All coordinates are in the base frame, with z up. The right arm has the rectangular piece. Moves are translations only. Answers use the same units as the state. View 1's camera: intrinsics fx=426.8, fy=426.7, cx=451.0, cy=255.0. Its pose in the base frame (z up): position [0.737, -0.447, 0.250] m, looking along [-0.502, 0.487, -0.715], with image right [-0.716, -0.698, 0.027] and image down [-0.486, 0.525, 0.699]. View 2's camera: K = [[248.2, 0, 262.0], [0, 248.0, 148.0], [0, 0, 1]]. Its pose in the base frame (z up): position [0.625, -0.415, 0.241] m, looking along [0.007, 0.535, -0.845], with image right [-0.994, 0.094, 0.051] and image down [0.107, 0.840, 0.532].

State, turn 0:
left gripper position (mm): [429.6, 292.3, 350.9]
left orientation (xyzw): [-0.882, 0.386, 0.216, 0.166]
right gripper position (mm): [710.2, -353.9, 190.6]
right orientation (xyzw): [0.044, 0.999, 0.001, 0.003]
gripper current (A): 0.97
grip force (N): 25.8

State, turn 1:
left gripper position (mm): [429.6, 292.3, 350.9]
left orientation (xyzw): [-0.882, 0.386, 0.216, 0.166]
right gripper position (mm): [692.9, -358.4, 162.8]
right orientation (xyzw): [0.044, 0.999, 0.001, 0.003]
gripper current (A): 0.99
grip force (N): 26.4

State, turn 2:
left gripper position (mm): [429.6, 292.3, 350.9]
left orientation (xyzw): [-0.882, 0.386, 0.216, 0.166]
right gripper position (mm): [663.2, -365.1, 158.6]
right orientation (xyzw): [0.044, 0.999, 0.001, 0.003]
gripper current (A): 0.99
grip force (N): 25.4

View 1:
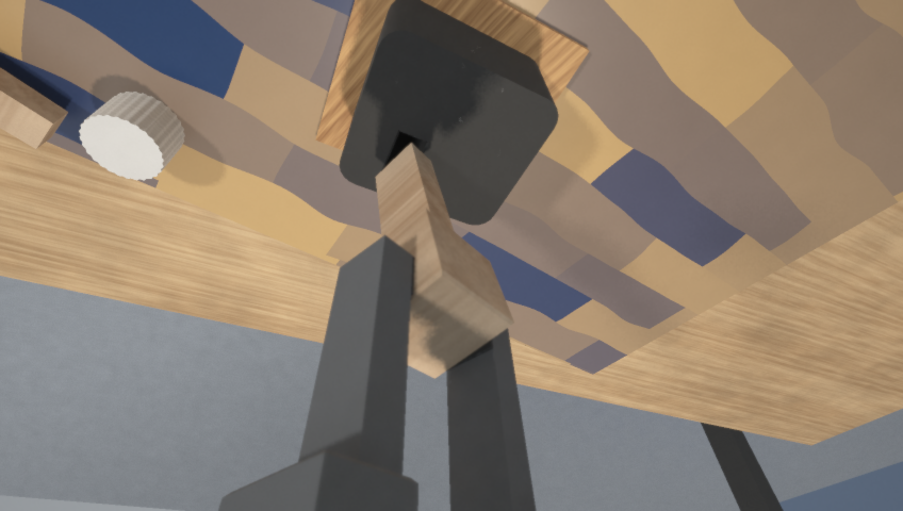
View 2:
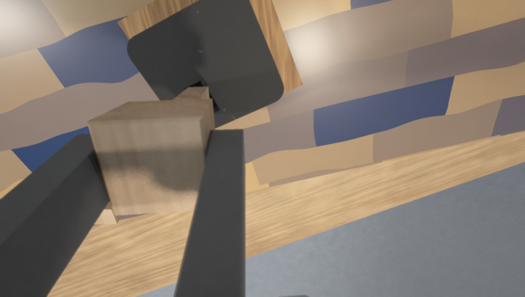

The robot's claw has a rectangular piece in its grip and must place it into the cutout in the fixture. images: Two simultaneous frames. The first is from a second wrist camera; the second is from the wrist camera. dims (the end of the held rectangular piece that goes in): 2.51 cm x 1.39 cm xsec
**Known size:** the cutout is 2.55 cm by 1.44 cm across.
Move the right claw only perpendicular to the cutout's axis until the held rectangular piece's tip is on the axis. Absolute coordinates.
[663.1, -364.9, 158.6]
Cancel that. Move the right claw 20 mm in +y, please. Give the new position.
[663.2, -345.1, 158.6]
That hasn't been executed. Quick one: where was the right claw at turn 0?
[710.2, -353.9, 190.6]
